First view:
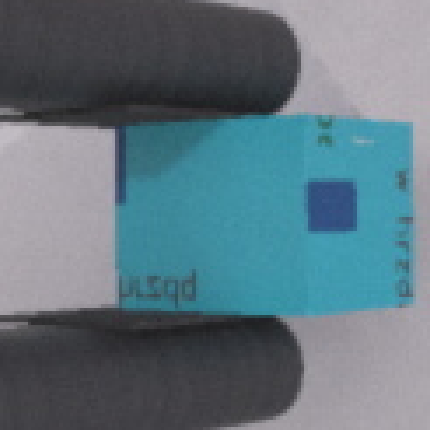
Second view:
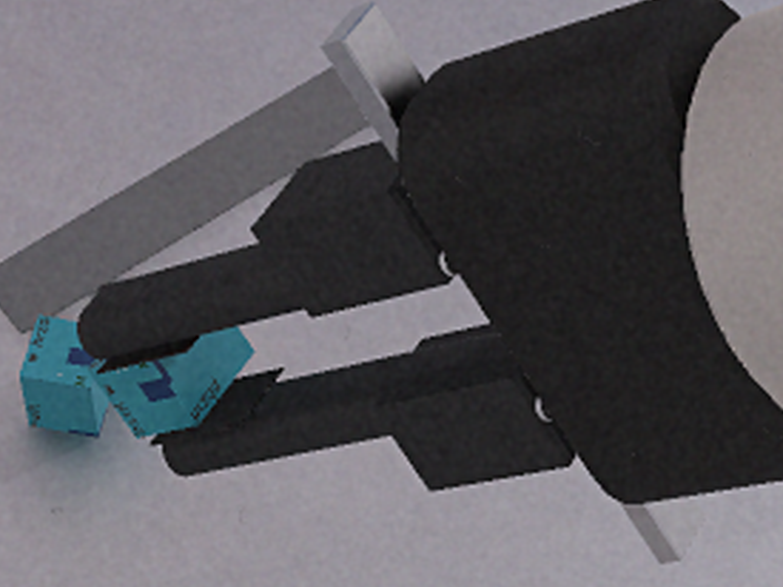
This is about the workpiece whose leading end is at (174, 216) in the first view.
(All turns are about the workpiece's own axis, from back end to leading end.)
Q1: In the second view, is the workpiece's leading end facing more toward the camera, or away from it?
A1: Toward

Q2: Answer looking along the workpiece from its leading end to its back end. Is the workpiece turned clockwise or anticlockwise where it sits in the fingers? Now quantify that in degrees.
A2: 0°
